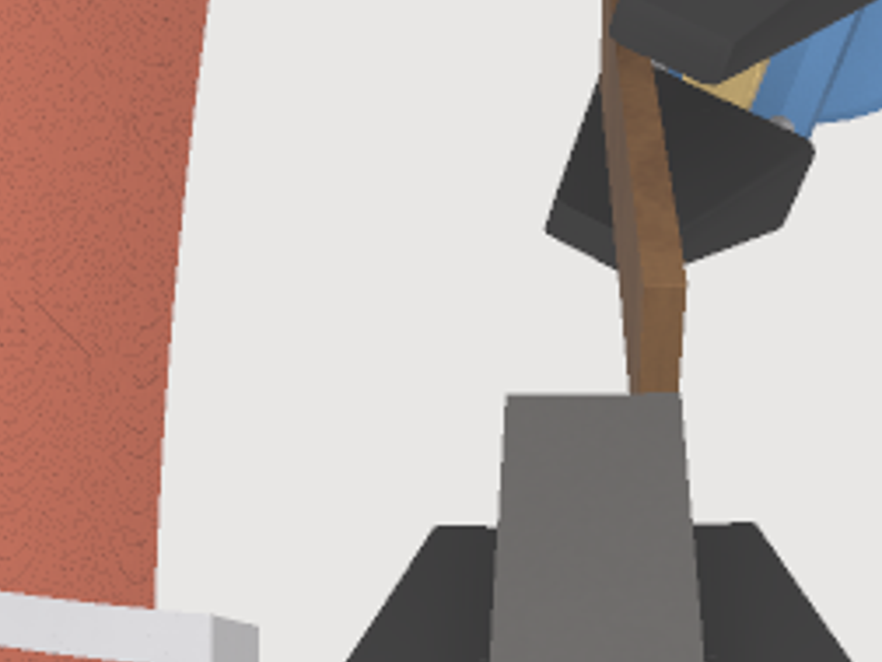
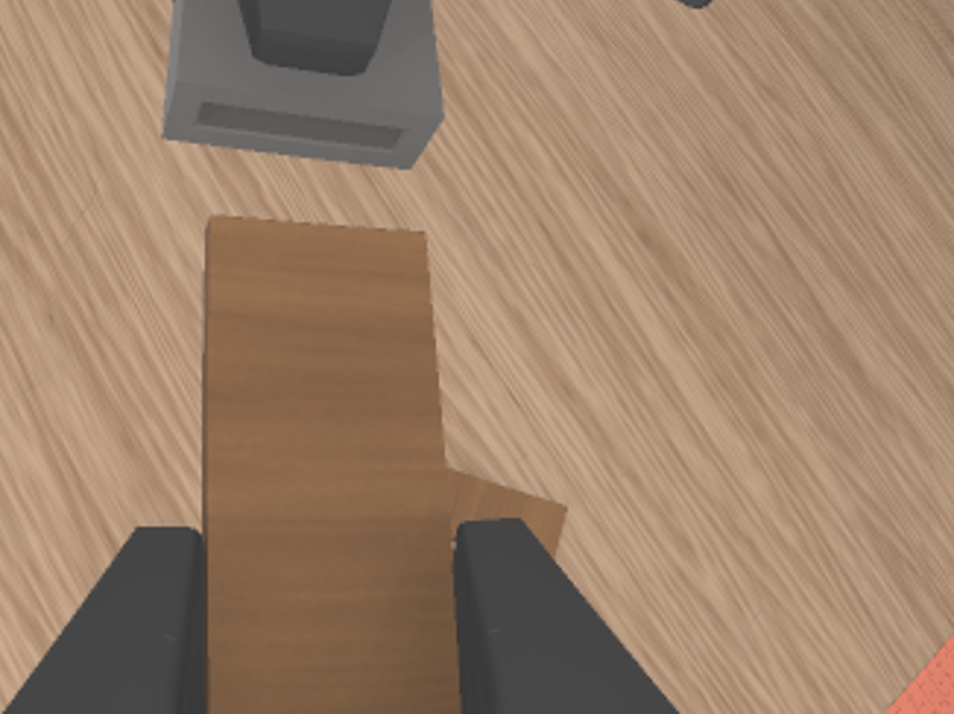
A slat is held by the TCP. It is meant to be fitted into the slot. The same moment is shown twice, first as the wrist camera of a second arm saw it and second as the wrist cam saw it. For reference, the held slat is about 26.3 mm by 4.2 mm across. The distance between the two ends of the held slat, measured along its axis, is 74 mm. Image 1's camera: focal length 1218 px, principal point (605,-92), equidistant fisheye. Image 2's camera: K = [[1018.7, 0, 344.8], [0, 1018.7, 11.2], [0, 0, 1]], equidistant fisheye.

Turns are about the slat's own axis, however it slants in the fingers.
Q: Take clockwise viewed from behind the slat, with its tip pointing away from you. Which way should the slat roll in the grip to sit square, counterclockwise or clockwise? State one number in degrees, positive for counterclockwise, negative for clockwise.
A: +15

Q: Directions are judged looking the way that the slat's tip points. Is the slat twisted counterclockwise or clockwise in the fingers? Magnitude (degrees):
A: clockwise, 15 degrees
